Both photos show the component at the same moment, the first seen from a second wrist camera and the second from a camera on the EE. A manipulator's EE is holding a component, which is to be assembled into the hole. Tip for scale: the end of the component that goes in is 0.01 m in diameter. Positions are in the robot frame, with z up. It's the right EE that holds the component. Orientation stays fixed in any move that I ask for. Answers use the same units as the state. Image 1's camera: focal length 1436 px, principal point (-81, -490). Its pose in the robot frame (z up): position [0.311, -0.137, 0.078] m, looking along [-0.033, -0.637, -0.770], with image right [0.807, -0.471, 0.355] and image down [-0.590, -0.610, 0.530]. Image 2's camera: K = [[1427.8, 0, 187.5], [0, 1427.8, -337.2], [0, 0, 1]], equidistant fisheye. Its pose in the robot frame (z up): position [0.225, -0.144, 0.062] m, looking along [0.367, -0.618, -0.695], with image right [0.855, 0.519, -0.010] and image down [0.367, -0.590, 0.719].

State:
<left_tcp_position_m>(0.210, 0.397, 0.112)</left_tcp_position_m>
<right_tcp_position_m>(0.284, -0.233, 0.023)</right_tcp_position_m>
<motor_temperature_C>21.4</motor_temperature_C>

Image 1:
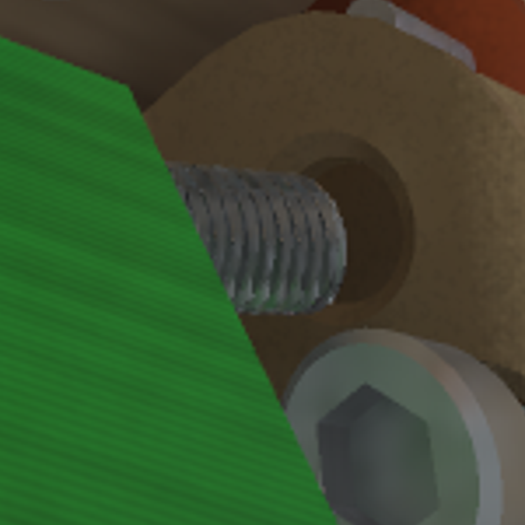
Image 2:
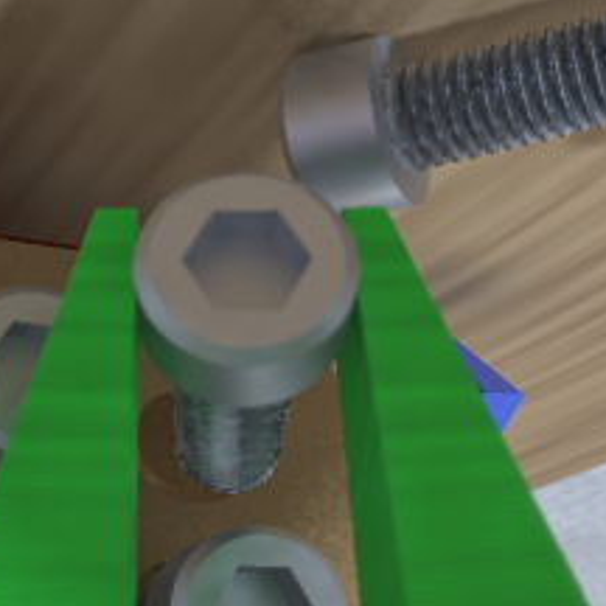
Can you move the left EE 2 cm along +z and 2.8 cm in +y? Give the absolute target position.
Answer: (0.210, 0.425, 0.132)
